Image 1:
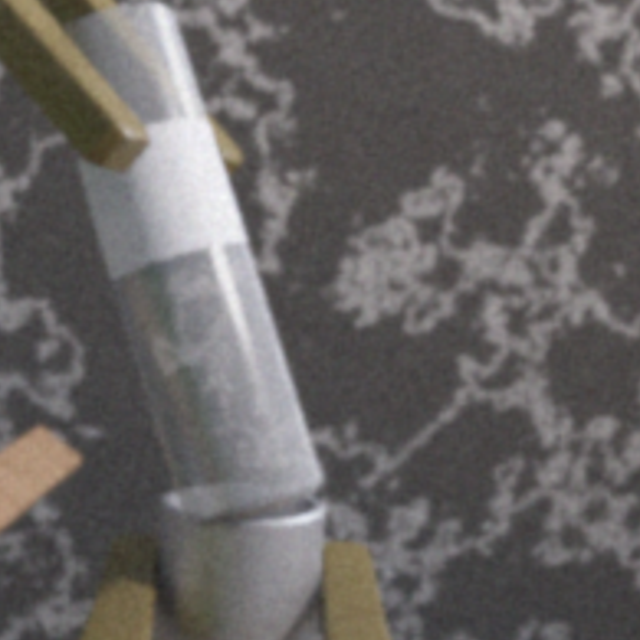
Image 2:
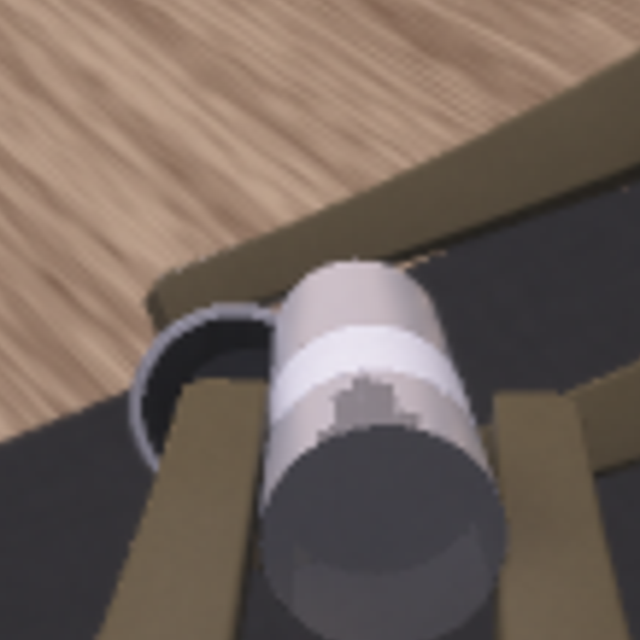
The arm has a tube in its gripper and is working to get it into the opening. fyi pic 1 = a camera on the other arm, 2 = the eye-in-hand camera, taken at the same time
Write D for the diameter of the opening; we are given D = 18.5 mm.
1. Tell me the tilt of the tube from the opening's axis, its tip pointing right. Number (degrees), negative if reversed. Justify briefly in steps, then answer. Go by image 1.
Tip at [256, 507]
50 mm back along its center line: [130, 104]
If it were straight, that would be at [272, 75]
The difference has a component of 142.9 px left
At about 8.5 px/mm, that's 142.9 / 8.5 = 16.8 mm
Its back end leans asin(16.8 / 50) = 20° that way, so its tip points right
Answer: +20
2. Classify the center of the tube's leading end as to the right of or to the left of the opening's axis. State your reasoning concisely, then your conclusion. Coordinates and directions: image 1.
Tip at [256, 507], opening at [242, 502]
Gap along the axis ≈ 2.7 mm
Pushed straight in, it lands at [255, 529]
Its miss has a component of 13.3 px right
Scale that way ≈ 8.21 px/mm
Offset = 13.3 / 8.21 = 1.6 mm
Answer: Right
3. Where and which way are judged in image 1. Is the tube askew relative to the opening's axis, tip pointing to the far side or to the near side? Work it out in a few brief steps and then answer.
If it were straight, the tube would be seen about 76° from end-on
It's seen about 83° from end-on
Its back end leans 83 - 76 = 7° to the far side, so its tip points to the near side
Answer: Near side
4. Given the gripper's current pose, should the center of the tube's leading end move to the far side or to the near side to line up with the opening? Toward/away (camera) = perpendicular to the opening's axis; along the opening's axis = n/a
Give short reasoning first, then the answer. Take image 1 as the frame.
Tip at [256, 507], opening at [242, 502]
Gap along the axis ≈ 2.7 mm
Pushed straight in, it lands at [255, 529]
Its miss has a component of 26.8 px to the near side
Scale that way ≈ 1.97 px/mm
Offset = 26.8 / 1.97 = 13.6 mm
Answer: Far side
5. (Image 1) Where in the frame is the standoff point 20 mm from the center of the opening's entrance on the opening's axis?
[249, 349]
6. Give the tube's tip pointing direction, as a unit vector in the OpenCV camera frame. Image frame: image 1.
[0.30, 0.94, -0.17]
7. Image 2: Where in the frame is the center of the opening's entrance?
[235, 407]
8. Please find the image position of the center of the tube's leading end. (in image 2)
[357, 338]
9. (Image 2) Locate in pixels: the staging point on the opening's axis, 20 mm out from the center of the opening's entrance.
[218, 388]
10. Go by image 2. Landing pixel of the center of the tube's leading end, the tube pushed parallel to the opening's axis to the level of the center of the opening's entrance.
[357, 341]
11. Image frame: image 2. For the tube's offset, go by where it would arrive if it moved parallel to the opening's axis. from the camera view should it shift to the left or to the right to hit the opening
to the left
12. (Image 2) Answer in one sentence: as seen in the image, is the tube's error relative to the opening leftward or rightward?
Its error is rightward.
